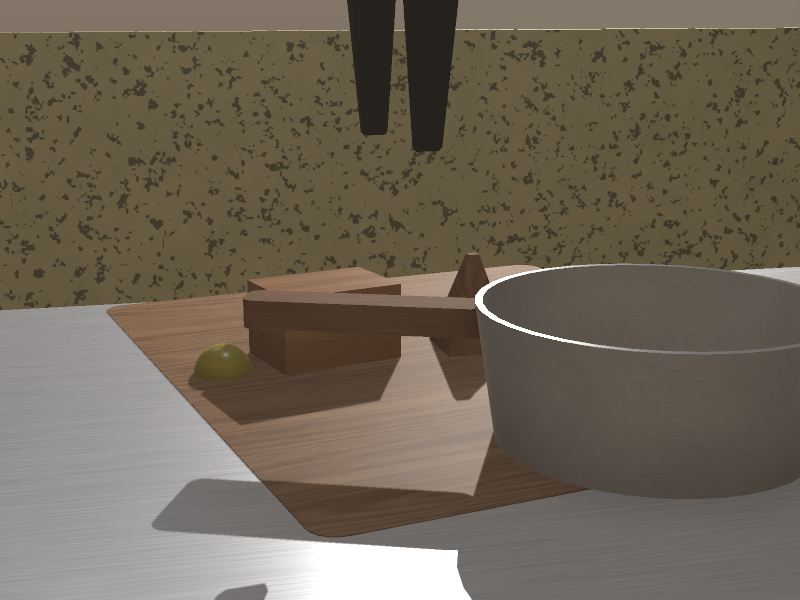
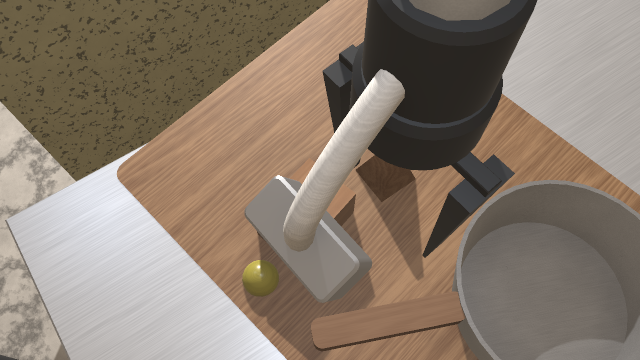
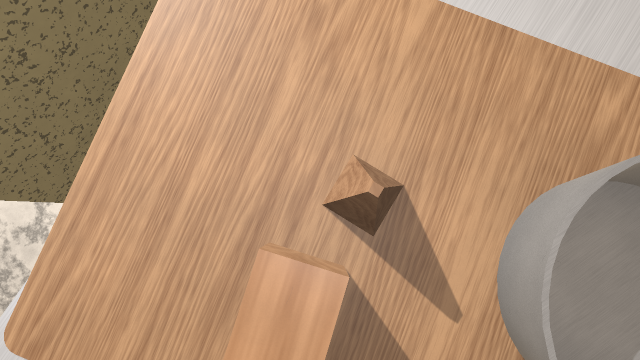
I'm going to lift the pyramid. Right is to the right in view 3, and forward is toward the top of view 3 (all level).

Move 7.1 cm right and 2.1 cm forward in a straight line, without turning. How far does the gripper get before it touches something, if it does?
All the way
